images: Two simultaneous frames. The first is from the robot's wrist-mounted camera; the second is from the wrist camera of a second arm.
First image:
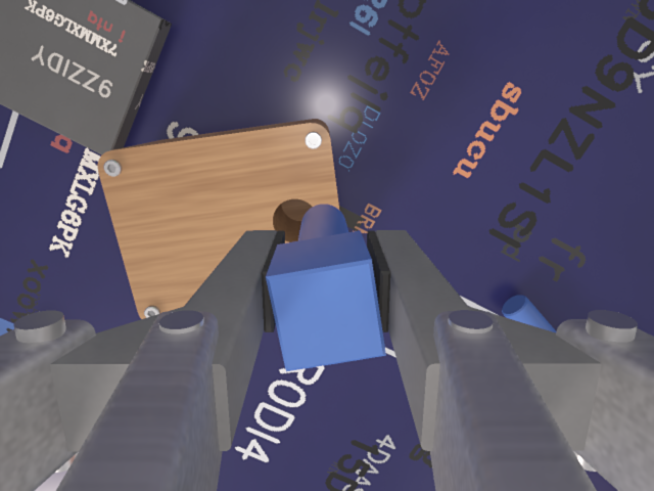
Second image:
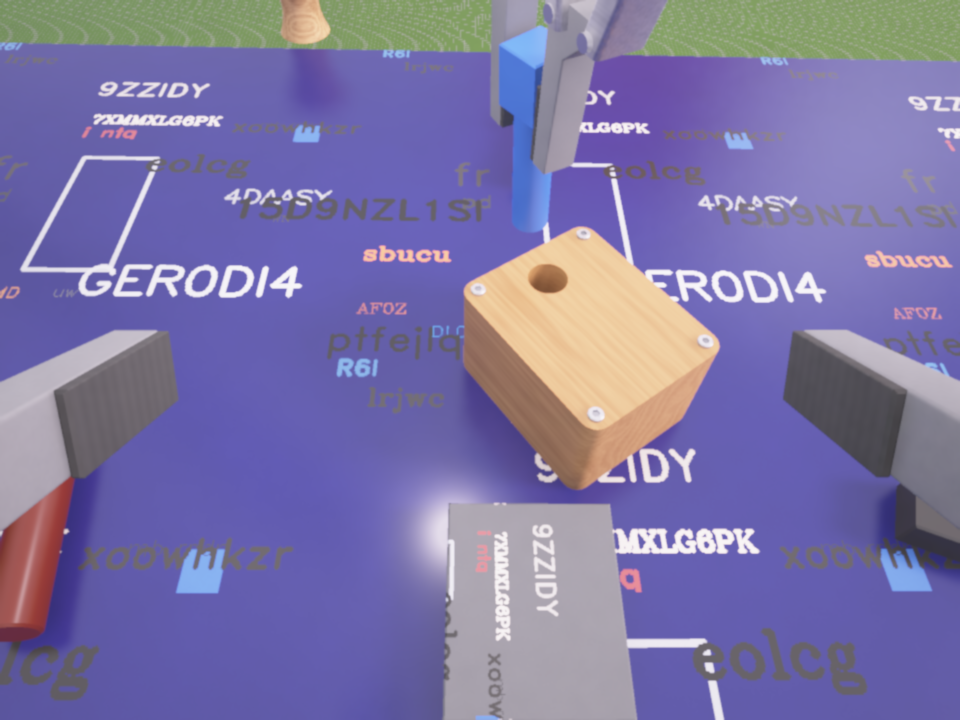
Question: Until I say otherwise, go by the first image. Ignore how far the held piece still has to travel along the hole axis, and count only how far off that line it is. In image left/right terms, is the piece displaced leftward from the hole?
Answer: No
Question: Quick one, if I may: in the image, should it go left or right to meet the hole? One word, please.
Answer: left
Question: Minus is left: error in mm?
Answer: 9.8 mm
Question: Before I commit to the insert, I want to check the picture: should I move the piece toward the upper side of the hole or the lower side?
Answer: Move it toward the lower side in the picture.
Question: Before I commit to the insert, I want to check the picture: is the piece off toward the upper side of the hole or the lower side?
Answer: It's off toward the upper side in the picture.
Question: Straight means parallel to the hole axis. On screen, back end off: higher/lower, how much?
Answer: Higher, 3°
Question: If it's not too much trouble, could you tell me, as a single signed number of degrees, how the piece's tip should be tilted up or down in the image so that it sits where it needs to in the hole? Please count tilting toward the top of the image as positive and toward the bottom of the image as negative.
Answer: +3°
